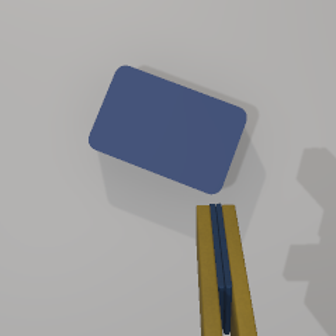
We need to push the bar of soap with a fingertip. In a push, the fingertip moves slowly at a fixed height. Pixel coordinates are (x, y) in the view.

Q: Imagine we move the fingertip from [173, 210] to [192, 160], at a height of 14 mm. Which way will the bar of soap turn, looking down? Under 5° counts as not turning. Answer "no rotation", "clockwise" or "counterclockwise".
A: counterclockwise
